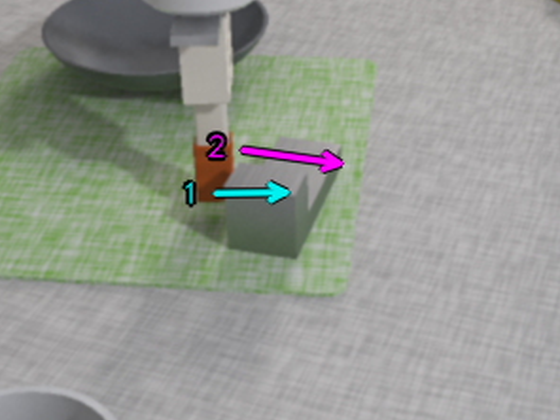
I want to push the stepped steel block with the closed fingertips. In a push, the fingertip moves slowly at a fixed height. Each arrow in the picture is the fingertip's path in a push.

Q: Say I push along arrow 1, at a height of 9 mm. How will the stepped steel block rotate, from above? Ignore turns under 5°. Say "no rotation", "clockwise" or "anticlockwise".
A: clockwise
